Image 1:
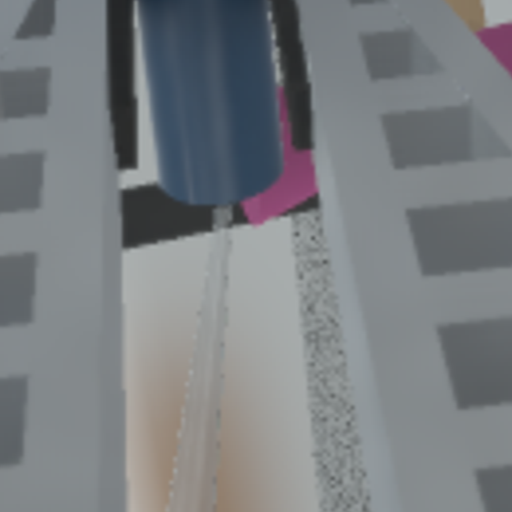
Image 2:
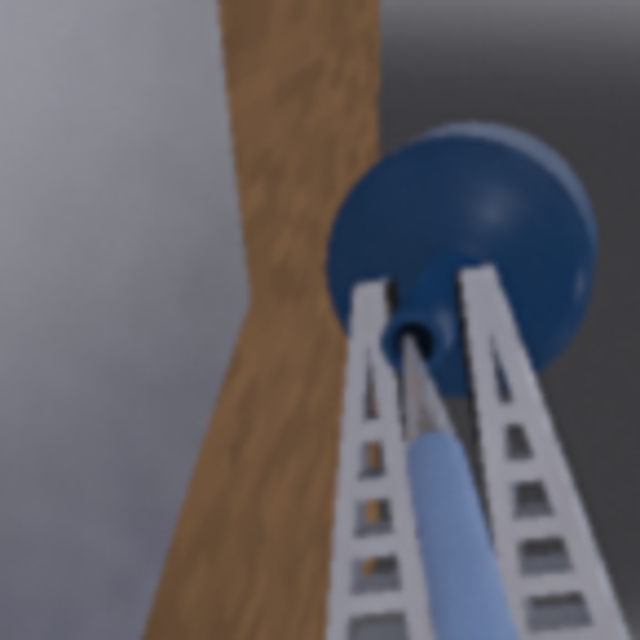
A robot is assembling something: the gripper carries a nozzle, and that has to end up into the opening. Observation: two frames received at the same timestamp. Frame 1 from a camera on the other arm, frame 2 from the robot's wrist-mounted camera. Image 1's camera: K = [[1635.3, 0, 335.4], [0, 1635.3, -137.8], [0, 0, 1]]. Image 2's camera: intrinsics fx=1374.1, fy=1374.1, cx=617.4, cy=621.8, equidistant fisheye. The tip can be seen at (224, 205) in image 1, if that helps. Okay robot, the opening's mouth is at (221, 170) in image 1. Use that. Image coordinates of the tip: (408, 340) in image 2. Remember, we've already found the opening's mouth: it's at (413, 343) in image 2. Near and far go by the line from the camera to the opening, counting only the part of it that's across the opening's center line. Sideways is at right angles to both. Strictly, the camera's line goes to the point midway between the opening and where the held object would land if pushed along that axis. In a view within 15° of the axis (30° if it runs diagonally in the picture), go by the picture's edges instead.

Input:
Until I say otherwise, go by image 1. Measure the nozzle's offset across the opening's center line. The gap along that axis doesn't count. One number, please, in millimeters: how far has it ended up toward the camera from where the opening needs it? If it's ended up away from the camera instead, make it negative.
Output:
-1.5 mm
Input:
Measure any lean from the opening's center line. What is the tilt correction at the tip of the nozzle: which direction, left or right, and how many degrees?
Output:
Left, 11°
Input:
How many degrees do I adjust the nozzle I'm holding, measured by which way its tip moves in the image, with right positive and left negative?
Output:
-11°
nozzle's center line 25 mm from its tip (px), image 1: (195, 471)
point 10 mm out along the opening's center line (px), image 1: (233, 279)
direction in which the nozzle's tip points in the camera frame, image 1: [0.12, -0.95, -0.30]
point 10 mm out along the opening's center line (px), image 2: (402, 360)
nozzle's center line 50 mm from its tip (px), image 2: (433, 453)
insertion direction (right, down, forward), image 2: [0.00, -0.43, 0.90]
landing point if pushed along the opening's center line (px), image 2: (412, 333)
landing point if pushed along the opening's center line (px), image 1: (219, 160)
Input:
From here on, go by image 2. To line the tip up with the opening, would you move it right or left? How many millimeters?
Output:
right, 0.9 mm
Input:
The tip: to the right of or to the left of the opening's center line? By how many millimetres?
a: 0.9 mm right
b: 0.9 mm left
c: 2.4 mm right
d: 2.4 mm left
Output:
b
